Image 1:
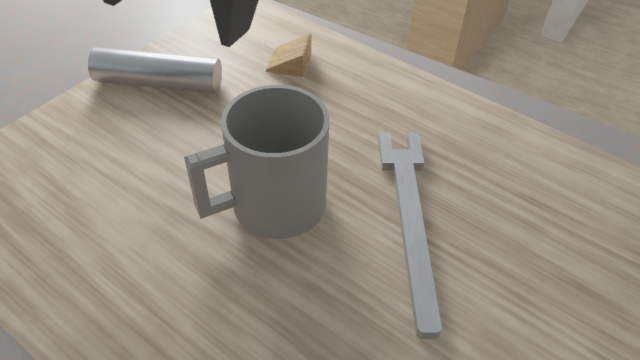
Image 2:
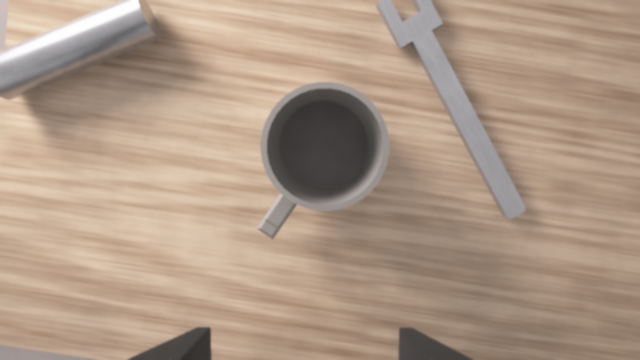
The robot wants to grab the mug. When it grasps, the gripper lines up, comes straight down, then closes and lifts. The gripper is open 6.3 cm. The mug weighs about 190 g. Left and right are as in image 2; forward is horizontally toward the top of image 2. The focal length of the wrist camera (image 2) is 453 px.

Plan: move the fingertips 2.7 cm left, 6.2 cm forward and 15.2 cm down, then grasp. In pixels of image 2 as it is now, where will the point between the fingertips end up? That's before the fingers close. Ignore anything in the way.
(270, 151)

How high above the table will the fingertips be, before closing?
4.3 cm

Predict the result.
It's held firmly, and lifts cleanly.

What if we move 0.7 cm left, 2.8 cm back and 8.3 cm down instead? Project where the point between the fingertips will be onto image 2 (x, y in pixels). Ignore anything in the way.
(296, 327)

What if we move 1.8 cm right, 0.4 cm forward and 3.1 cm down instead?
(352, 303)
